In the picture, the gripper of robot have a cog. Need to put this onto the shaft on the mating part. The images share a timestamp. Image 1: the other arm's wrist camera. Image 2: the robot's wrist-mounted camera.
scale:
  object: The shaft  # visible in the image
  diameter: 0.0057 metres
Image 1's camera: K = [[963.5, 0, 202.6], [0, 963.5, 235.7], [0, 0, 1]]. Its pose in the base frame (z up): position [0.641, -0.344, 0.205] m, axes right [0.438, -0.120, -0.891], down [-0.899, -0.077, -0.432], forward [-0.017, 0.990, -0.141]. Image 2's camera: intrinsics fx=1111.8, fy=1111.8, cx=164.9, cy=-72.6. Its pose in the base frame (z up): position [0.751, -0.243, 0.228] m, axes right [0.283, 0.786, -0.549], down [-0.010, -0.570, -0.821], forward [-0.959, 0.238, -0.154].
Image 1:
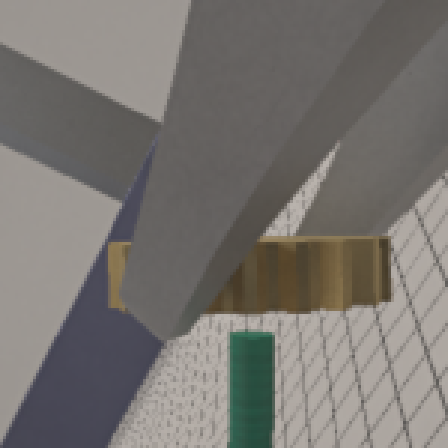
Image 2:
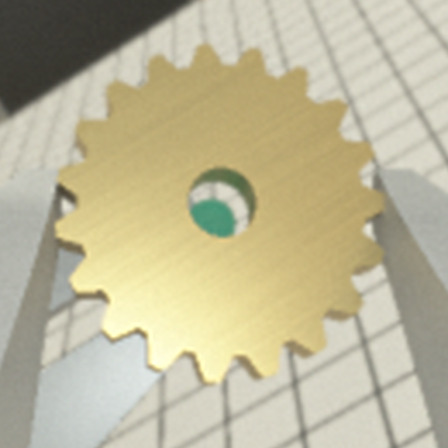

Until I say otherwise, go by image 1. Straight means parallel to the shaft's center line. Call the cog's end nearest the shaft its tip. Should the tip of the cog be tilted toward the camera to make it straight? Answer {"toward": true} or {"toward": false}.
{"toward": false}

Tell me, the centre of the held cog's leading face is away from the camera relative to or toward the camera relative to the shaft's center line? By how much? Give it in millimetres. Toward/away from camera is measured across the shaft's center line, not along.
0 mm

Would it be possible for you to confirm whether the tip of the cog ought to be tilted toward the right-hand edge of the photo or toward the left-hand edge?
It ought to be tilted toward the left-hand edge.

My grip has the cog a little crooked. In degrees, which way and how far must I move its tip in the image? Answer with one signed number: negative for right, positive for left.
2°
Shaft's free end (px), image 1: [251, 334]
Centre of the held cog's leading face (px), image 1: [249, 301]
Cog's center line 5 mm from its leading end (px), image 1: [248, 260]
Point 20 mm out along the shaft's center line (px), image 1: [252, 171]
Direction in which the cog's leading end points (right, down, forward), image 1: [0.03, 1.00, 0.02]
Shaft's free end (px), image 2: [211, 223]
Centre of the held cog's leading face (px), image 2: [215, 215]
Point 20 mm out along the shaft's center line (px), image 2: [221, 197]
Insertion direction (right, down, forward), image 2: [-0.01, 0.37, 0.93]
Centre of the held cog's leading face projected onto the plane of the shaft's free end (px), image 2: [213, 220]
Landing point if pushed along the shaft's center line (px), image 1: [249, 333]

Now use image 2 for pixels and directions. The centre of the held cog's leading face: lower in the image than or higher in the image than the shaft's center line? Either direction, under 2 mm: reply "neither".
neither

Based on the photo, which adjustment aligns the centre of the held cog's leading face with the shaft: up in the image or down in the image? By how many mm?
0 mm
